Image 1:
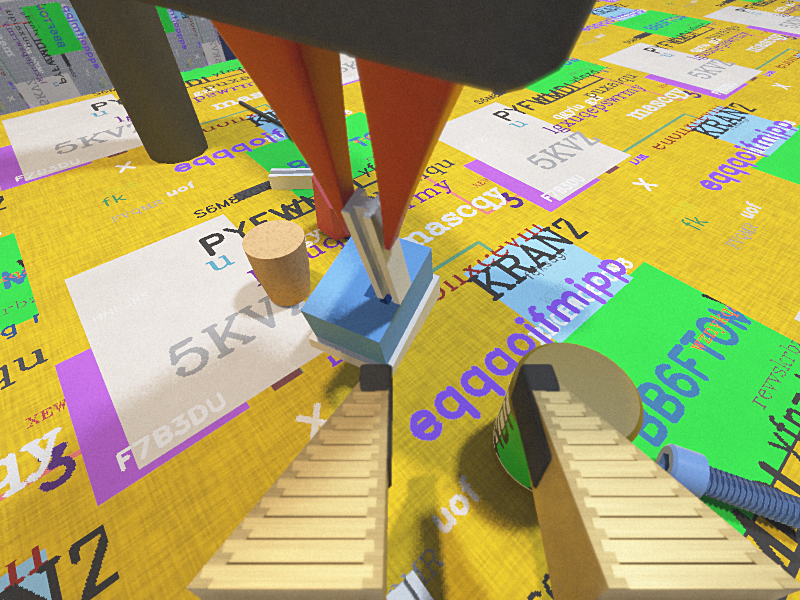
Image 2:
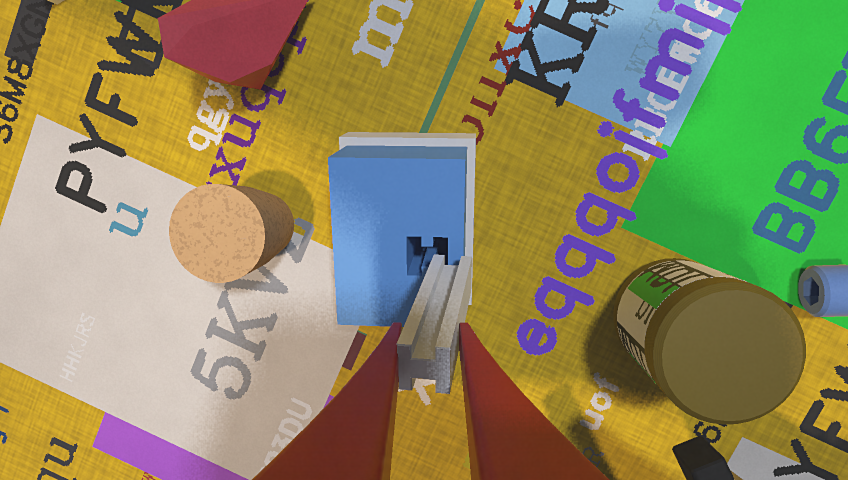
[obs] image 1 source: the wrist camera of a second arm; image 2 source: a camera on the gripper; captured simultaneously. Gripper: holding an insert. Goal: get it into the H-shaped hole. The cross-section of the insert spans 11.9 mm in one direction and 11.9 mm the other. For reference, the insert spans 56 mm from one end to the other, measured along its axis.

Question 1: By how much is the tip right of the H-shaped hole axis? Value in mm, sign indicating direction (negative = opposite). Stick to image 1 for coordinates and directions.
5.4
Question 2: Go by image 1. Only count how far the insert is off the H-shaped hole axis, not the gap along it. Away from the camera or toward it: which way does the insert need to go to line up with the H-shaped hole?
away
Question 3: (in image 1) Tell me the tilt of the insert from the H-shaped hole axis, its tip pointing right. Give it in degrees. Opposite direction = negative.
4
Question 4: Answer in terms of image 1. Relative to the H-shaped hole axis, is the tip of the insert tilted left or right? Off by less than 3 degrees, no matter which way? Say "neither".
Right
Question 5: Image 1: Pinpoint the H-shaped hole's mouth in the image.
(382, 289)
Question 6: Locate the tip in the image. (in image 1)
(394, 290)
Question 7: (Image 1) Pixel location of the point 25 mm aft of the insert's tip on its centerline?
(382, 257)
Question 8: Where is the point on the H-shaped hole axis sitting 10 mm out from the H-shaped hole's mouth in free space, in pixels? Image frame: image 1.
(379, 277)
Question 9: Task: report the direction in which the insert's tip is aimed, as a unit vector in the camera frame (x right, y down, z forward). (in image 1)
[0.18, 0.52, 0.84]
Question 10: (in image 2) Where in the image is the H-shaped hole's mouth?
(427, 256)
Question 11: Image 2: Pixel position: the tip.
(452, 272)
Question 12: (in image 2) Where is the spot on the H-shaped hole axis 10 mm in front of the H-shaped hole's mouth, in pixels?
(424, 267)
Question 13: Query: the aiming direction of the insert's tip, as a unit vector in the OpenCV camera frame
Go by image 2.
[0.15, -0.34, 0.93]
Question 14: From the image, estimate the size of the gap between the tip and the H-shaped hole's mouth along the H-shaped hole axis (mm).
7.3
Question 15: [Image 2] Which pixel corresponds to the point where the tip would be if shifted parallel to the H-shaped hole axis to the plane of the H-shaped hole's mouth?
(453, 264)
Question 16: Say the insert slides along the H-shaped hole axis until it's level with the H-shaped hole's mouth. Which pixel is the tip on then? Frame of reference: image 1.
(396, 299)
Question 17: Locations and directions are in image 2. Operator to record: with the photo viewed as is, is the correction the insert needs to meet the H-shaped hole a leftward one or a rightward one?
Leftward
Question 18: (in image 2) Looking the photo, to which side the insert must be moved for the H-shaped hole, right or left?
Left
